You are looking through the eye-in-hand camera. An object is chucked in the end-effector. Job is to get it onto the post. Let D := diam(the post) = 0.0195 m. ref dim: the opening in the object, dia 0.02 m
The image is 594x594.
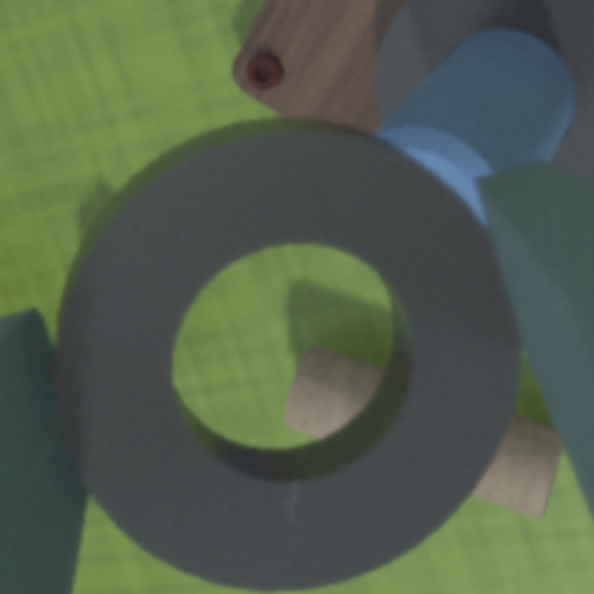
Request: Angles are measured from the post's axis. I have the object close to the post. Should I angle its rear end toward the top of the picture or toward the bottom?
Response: Bottom
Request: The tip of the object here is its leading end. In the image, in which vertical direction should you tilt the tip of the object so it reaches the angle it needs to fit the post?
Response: Up
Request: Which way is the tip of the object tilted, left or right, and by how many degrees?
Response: Left, 30 degrees
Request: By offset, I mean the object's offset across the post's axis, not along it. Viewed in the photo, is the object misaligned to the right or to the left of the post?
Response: Left
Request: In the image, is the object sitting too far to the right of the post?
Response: No
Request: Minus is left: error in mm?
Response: -1.1 mm
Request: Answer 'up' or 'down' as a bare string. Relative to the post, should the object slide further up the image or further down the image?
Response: down
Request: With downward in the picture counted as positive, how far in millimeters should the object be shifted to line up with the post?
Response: +3.8 mm
